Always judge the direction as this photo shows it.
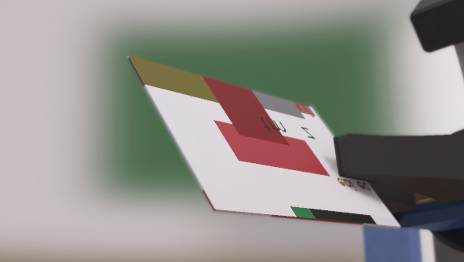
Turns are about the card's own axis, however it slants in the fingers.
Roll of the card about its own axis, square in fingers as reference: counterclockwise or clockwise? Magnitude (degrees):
Counterclockwise, 28°
